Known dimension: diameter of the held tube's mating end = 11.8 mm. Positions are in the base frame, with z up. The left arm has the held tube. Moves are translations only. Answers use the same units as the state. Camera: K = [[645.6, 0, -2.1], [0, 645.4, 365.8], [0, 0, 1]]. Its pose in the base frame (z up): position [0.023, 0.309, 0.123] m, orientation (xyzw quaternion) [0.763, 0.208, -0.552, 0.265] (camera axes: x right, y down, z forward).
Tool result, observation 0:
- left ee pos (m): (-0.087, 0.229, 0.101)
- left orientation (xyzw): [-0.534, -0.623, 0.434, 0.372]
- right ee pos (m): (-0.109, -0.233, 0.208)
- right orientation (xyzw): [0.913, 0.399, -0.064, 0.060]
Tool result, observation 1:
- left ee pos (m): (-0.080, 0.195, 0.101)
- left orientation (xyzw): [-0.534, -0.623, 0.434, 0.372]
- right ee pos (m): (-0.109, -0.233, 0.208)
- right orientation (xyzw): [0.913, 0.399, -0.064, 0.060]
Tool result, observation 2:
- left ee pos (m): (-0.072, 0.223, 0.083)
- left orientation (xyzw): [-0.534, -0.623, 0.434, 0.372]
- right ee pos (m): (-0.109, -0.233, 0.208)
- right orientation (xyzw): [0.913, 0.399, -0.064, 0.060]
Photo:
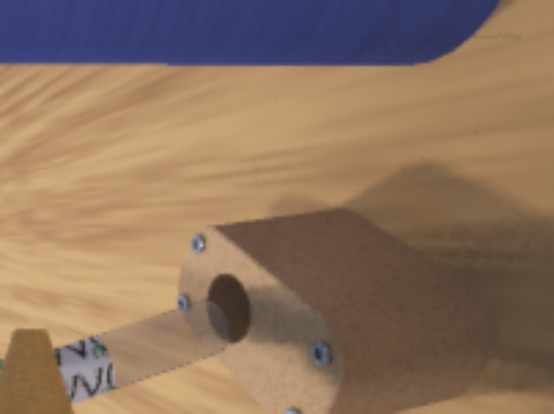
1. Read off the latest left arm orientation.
[-0.534, -0.623, 0.434, 0.372]
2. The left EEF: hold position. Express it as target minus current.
(0.000, 0.000, 0.000)
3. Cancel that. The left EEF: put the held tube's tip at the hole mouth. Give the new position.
(-0.077, 0.223, 0.076)
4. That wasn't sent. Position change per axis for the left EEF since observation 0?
(0.015, -0.006, -0.018)
